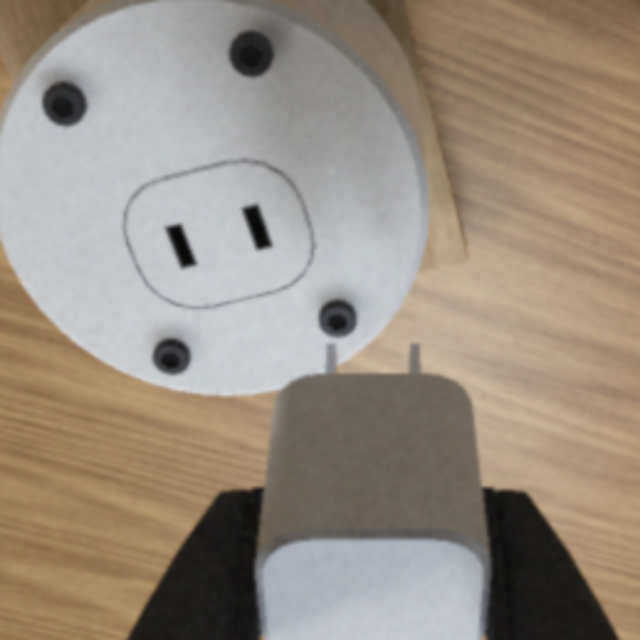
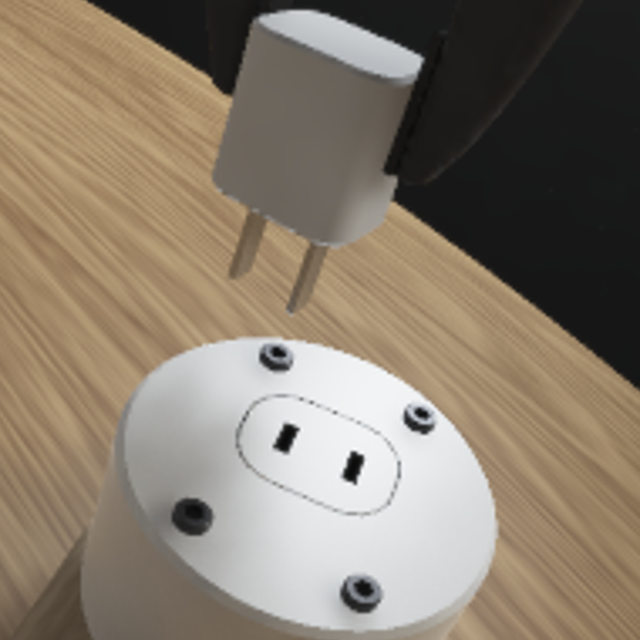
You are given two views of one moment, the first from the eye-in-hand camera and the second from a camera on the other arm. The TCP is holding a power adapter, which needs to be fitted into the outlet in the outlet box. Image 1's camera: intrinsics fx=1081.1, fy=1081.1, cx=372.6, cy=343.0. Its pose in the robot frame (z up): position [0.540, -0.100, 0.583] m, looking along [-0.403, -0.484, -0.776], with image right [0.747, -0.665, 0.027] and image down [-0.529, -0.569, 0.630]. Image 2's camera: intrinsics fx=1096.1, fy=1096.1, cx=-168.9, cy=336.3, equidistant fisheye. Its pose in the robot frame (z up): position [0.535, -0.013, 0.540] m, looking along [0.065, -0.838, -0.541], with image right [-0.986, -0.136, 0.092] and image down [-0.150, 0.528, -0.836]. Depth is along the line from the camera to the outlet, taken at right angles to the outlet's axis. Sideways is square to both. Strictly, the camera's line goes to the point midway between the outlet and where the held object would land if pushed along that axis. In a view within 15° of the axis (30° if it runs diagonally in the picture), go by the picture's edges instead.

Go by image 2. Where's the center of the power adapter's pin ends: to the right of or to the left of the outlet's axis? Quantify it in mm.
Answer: Left, 18.4 mm
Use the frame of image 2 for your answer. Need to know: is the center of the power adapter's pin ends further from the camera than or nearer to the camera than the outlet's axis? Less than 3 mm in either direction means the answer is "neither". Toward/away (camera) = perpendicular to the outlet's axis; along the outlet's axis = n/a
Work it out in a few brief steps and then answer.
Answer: Image 2: tip at [267, 292], outlet at [319, 452]
Image 1: tip at [373, 357], outlet at [219, 236]
Let g be the gap along the axis, d the offset away from image 2's camera, and s the offset to the right in image 2
s ≈ -18.4 mm
In image 2 it looks 22.5 mm out along the axis: 0.76 g + 0.65 d + 0.04 s = 22.5
In image 1 it looks 28.1 mm across the axis (right is positive): 0.62 d - 0.78 s = 28.1
Solving: g = 11.6 mm, d = 22.2 mm
=> Further
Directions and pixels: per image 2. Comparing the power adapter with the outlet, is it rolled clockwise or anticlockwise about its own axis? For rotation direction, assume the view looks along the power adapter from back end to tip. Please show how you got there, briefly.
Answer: Across its tip, its midline runs from [235, 273] to [299, 311]
Matched to the outlet, that would run from [231, 277] to [303, 307]
So it's rolled about 15° clockwise
=> Clockwise
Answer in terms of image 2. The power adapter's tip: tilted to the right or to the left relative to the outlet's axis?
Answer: Left
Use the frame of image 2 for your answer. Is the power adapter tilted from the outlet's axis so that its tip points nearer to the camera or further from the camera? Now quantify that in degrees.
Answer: Nearer, 7°
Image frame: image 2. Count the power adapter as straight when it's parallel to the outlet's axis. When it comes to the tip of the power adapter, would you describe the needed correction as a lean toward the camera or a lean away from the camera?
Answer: Away
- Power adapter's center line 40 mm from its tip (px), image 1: [373, 556]
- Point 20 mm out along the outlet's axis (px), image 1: [199, 296]
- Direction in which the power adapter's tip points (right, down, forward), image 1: [0.00, -0.61, 0.79]
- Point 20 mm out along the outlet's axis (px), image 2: [356, 363]
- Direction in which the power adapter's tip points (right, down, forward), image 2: [-0.09, 0.82, 0.57]
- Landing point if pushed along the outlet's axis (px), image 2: [251, 342]
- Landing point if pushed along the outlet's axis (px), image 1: [374, 320]
